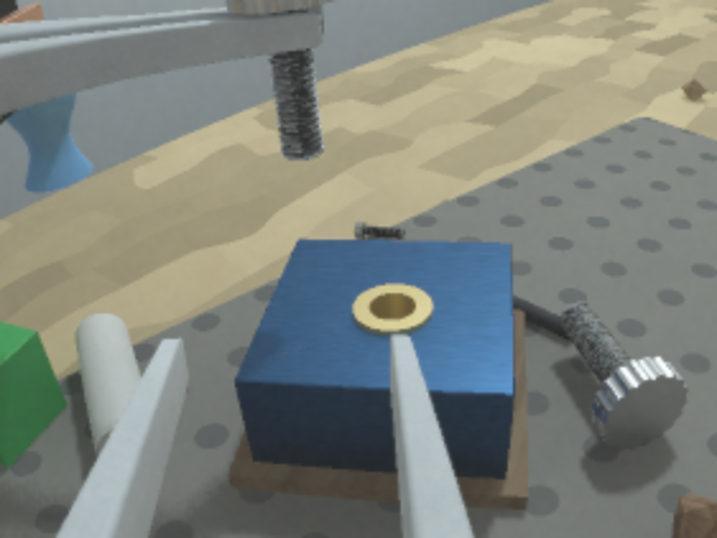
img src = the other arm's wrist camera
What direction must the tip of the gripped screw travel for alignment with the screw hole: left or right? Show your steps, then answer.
Bottom at (302, 153), screw hole at (392, 306)
Gap along the axis ≈ 43.1 mm
Pushed straight in, it lands at (319, 285)
Its miss has a component of 71.4 px left
Scale that way ≈ 3.42 px/mm
Offset = 71.4 / 3.42 = 20.9 mm
=> right

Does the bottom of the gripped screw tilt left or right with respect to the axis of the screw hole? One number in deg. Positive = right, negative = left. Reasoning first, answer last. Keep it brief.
Bottom at (302, 153)
30 mm back along its center line: (289, 46)
If it were straight, that would be at (290, 47)
The difference has a component of 0.3 px left
At about 3.91 px/mm, that's 0.3 / 3.91 = 0.1 mm
Its tail end leans asin(0.1 / 30) = 0° that way
=> 0

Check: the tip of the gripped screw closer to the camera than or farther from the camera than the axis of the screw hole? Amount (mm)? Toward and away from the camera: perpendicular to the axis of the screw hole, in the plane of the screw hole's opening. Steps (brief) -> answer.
Bottom at (302, 153), screw hole at (392, 306)
Gap along the axis ≈ 43.1 mm
Pushed straight in, it lands at (319, 285)
Its miss has a component of 27.6 px farther from the camera
Scale that way ≈ 1.91 px/mm
Offset = 27.6 / 1.91 = 14.5 mm
=> 14.5 mm farther

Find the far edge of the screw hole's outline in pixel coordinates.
(390, 292)

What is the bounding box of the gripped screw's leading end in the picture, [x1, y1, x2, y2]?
[282, 145, 323, 161]

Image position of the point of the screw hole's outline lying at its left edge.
(368, 308)

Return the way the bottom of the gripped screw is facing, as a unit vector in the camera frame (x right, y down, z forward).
[0.10, 0.83, 0.55]

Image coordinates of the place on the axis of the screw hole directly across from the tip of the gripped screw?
(384, 167)
